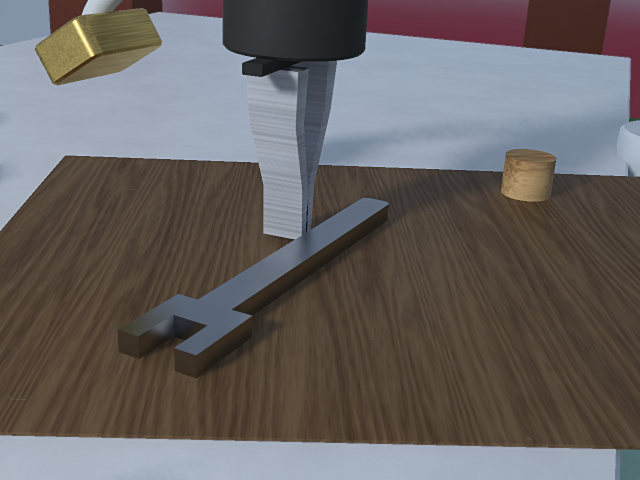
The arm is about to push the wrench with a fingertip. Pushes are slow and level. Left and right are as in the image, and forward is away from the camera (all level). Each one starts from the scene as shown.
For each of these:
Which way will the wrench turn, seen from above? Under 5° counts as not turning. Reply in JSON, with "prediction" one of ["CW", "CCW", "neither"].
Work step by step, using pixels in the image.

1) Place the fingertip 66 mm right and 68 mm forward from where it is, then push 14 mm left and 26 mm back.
Center of mass: (278, 272)
Path: (392, 199) to (373, 212)
The line of the push goes through the center of mass.
That leaves almost no lever to turn it.
Answer: {"prediction": "neither"}

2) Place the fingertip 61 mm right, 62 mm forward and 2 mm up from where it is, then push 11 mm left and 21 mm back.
Center of mass: (278, 272)
Path: (387, 200) to (371, 210)
Looking along the push, its line passes 1 mm right of the center of mass.
That leaves almost no lever to turn it.
Answer: {"prediction": "neither"}
